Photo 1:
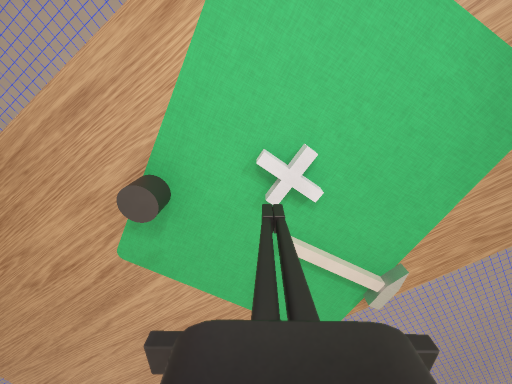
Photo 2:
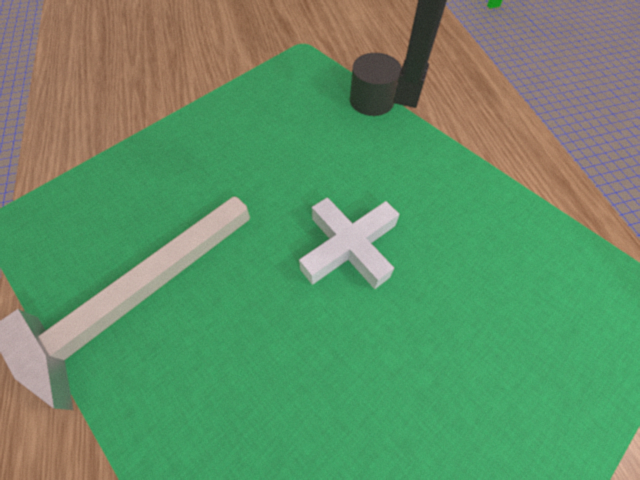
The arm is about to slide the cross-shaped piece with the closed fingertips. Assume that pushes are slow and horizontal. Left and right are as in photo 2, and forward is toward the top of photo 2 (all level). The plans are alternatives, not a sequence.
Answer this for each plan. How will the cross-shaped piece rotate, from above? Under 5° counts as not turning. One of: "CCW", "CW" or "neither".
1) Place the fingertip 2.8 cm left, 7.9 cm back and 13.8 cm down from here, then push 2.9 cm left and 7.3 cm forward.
CW
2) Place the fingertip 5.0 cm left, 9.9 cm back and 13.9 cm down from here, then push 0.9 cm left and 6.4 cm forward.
CW
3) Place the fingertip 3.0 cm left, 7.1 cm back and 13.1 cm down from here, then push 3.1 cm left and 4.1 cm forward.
CW
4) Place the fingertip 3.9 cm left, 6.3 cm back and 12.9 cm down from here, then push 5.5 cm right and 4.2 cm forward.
CCW
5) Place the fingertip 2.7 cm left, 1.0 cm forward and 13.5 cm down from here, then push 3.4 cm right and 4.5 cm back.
CW
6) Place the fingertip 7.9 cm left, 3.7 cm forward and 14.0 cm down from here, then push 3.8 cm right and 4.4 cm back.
neither
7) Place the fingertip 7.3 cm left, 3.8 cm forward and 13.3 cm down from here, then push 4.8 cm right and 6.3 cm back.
neither
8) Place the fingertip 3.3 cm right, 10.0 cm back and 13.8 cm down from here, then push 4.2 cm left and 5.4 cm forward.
neither
